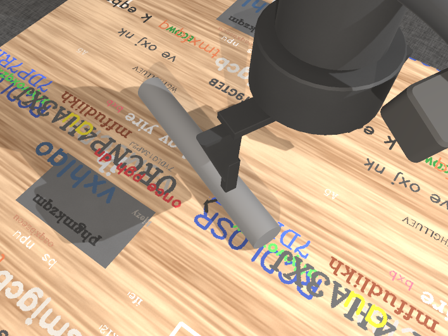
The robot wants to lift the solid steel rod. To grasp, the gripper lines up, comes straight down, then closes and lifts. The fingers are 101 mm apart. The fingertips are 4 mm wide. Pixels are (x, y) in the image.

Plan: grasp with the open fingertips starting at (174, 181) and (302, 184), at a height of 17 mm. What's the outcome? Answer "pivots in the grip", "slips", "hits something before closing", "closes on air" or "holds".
slips
